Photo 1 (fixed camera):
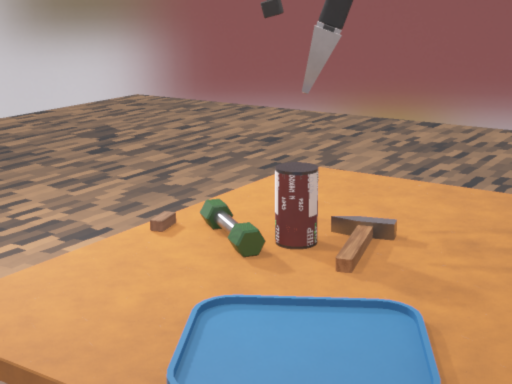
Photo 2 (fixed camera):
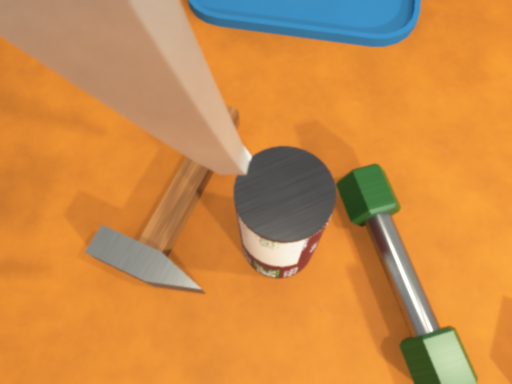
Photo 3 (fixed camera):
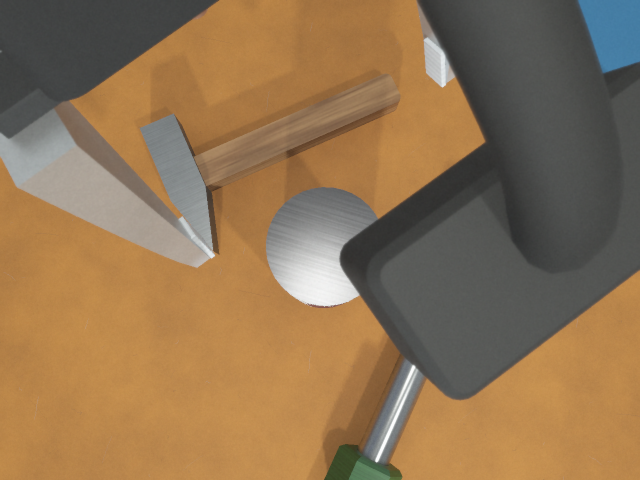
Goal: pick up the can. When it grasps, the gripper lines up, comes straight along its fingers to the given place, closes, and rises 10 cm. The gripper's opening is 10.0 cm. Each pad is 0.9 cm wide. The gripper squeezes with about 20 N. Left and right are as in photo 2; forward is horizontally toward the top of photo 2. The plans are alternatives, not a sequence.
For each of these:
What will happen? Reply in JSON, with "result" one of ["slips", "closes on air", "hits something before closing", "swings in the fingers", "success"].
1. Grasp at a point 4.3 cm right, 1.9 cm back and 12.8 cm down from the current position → {"result": "slips"}
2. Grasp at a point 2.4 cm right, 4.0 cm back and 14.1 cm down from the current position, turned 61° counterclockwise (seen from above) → {"result": "hits something before closing"}
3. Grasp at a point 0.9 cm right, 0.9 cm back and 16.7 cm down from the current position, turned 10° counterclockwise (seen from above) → {"result": "success"}
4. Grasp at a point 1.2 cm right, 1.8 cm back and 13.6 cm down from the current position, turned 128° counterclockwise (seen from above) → {"result": "success"}
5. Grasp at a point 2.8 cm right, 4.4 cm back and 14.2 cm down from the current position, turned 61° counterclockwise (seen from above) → {"result": "hits something before closing"}
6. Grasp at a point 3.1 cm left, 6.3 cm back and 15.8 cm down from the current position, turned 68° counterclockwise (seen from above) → {"result": "closes on air"}
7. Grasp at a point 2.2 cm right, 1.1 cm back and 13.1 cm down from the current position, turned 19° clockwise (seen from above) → {"result": "success"}
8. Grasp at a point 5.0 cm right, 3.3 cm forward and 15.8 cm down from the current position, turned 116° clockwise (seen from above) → {"result": "closes on air"}
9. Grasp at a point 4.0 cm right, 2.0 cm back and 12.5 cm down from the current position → {"result": "slips"}
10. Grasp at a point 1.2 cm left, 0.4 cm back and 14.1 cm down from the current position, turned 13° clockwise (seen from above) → {"result": "slips"}
